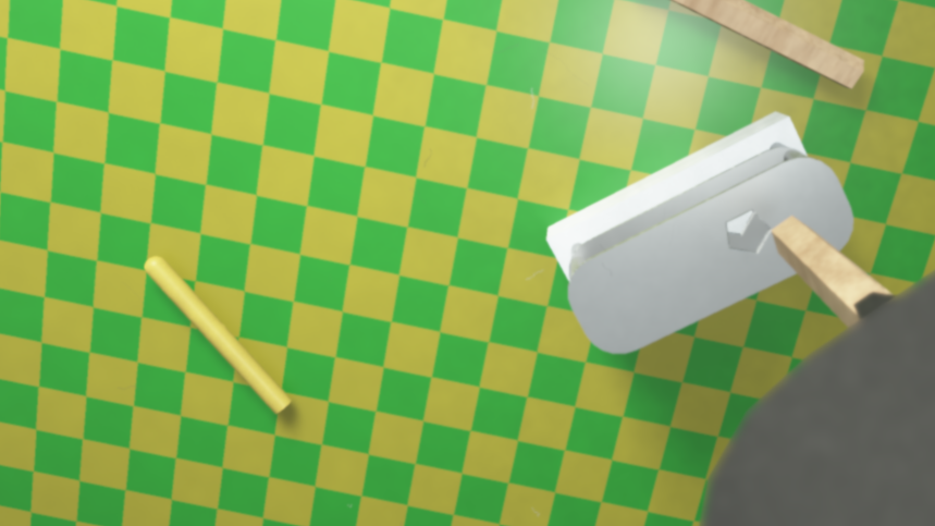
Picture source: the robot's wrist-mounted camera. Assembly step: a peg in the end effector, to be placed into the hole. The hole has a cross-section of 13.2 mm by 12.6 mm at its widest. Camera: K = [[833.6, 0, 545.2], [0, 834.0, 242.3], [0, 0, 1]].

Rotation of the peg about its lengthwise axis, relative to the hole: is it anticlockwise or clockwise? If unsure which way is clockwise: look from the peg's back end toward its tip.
Anticlockwise
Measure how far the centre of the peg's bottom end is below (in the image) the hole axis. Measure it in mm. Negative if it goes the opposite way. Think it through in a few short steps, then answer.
Tip at (791, 236), hole at (747, 233)
Gap along the axis ≈ 18.3 mm
Pushed straight in, it lands at (775, 222)
Its miss has a component of 11.2 px toward the top of the picture
Scale that way ≈ 3.25 px/mm
Offset = 11.2 / 3.25 = 3.4 mm
=> -3.4
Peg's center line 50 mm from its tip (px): (848, 288)
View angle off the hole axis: 17°
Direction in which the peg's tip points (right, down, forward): [0.03, -0.24, 0.97]
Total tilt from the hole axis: 0°
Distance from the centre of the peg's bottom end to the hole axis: 9.0 mm
